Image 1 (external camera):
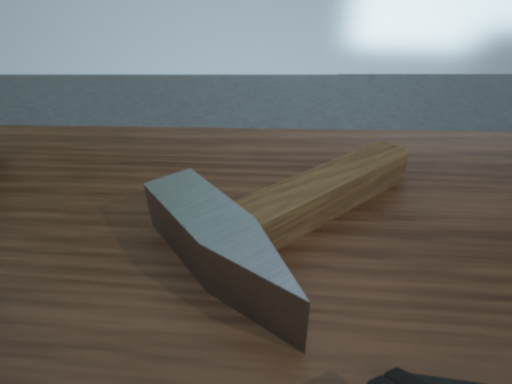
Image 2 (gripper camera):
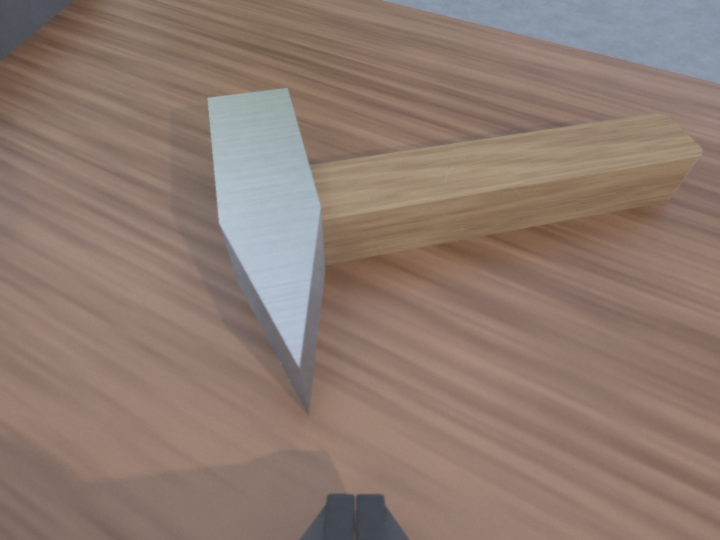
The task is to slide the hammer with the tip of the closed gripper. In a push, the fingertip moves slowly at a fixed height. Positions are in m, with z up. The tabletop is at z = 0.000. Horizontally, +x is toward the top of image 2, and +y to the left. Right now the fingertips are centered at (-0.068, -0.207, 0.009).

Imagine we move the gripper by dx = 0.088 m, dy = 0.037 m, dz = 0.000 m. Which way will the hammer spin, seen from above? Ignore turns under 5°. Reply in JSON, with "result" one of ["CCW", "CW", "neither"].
{"result": "CW"}

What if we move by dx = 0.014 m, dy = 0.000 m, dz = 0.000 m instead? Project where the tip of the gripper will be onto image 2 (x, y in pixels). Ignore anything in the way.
(355, 464)

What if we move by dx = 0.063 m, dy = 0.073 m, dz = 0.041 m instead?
(61, 207)
